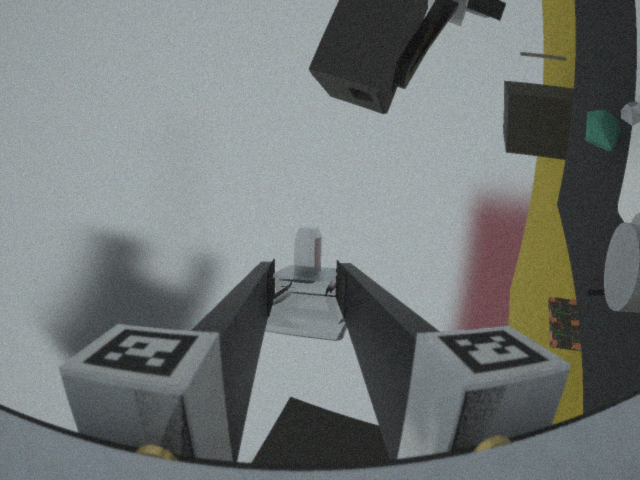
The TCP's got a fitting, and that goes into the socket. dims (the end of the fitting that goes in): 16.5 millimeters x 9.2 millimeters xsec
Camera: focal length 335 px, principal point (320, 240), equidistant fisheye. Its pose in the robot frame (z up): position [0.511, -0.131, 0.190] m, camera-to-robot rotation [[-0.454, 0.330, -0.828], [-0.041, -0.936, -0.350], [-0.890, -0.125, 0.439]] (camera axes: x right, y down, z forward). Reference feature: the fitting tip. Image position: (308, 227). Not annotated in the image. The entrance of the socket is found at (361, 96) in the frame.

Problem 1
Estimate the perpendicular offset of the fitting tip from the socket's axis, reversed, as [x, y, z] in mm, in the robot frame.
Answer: [-2.4, -0.6, 0.6]
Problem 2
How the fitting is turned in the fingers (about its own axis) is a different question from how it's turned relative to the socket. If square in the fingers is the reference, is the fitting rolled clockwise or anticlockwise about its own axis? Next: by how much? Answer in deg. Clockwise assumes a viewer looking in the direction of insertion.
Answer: 17° anticlockwise
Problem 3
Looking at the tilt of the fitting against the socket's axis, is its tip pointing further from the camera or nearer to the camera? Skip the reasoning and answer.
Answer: Further
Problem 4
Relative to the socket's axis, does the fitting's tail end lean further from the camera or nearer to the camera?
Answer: Nearer
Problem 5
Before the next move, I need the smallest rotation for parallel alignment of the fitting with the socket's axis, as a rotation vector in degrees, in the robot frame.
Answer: [-20, -5, 3]
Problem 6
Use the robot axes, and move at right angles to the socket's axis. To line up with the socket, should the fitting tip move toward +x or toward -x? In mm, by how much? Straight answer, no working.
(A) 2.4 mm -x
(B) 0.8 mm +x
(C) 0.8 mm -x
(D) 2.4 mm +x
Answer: A
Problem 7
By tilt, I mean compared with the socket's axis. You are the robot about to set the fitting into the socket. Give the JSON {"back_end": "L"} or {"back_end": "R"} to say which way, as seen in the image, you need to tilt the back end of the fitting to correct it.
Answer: {"back_end": "L"}
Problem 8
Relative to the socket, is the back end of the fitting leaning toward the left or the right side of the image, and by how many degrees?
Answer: Toward the right side, 20 degrees
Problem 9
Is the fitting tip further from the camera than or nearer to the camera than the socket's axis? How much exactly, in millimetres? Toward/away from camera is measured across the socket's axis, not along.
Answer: 2.5 mm nearer
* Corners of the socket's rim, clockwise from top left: (348, 86), (369, 93), (374, 104), (354, 98)
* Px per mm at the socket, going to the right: 2.2
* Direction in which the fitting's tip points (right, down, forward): [0.03, -0.99, -0.11]
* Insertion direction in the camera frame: [0.36, -0.91, -0.21]
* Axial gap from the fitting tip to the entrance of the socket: 63.8 mm
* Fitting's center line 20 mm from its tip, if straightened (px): (293, 267)
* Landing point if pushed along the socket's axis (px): (361, 94)
